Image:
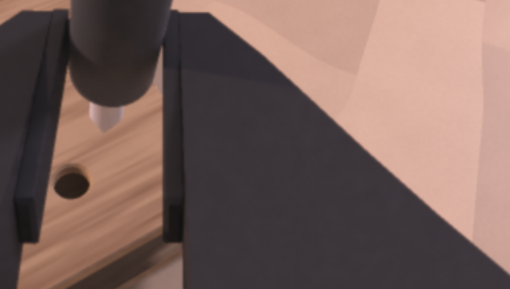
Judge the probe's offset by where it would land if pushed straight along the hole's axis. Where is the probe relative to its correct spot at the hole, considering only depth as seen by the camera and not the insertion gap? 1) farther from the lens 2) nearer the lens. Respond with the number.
2
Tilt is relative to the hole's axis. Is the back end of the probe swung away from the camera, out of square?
No
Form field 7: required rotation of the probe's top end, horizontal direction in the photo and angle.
Left, 2°
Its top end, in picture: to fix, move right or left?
left
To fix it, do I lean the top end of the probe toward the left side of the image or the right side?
Left side
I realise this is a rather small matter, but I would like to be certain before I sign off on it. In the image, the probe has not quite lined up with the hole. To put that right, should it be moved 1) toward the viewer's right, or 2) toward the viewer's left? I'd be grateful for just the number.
2
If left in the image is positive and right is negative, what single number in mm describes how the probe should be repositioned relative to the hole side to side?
+5.8 mm
